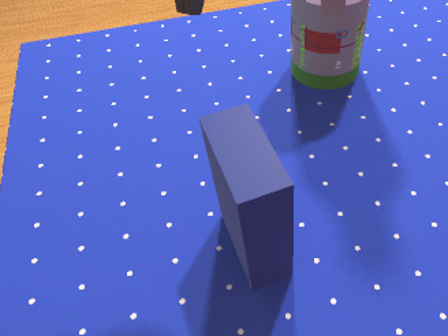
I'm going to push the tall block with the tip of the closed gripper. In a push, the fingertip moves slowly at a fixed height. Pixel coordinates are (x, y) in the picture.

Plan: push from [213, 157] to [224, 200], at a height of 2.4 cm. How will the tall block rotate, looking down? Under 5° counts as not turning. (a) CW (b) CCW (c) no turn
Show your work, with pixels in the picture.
In the picture, it goes mostly down.
The center of mass is at [250, 203]. Projected to the push's height, it's at [252, 223].
The push's line passes left of the center of mass.
Pushing down, left of the center of mass, turns it counterclockwise.
Answer: b
